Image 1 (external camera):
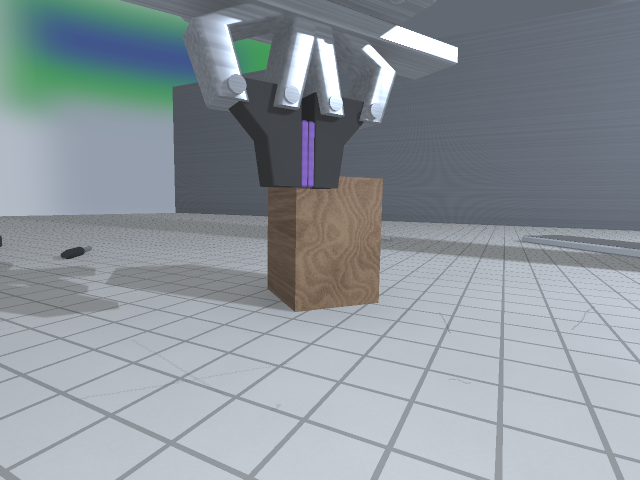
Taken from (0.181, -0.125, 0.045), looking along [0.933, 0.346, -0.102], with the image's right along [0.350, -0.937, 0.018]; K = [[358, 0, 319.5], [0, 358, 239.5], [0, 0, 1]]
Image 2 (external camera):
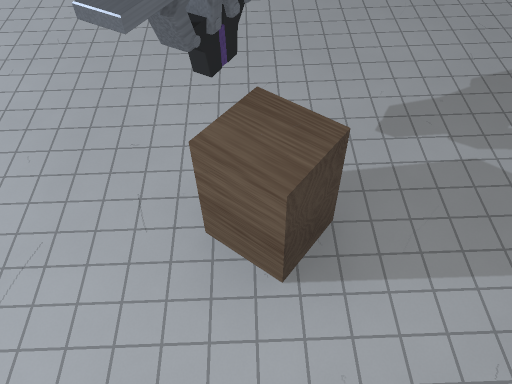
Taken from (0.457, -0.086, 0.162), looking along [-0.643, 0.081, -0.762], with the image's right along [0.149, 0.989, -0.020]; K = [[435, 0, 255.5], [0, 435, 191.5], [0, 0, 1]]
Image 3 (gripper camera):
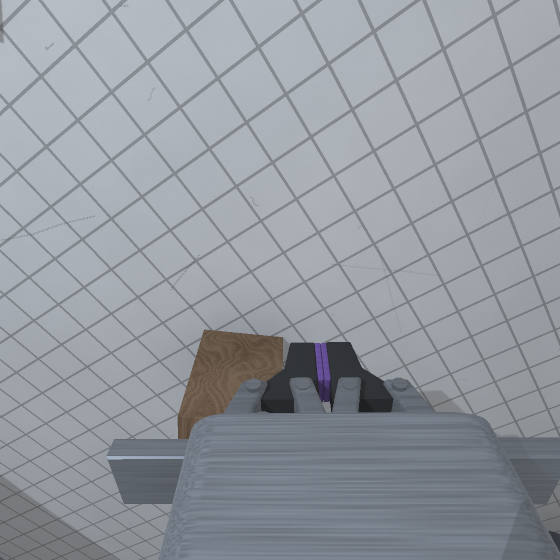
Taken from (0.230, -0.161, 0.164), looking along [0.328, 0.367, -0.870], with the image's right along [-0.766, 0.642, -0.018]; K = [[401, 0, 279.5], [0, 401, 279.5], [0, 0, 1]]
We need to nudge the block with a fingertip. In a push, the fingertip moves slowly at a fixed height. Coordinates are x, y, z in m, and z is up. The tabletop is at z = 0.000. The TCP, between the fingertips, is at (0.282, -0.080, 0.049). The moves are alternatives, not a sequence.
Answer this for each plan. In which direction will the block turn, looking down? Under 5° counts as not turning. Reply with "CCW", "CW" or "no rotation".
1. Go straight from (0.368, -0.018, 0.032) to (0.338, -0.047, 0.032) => CCW
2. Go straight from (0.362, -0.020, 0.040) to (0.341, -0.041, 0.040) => CCW
